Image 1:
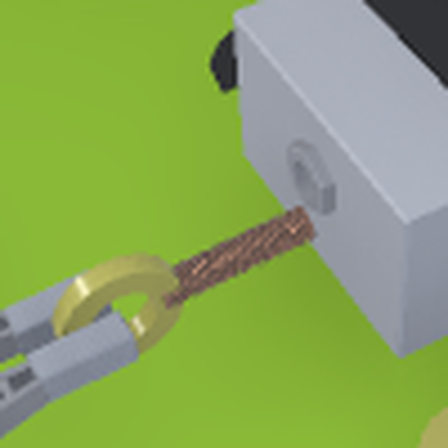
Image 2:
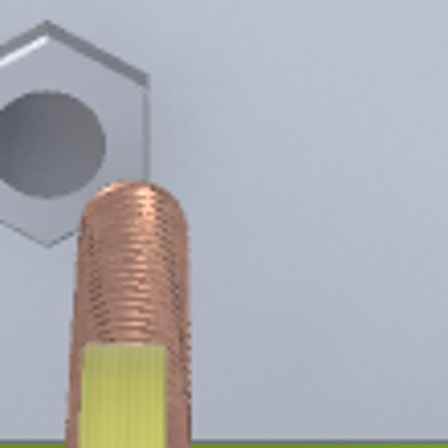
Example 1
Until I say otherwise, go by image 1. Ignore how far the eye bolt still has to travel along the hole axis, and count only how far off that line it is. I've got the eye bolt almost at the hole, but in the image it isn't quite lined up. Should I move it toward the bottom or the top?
top

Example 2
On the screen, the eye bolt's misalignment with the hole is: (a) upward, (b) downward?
(b) downward

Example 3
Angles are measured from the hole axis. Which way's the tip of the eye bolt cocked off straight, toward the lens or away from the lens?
Toward
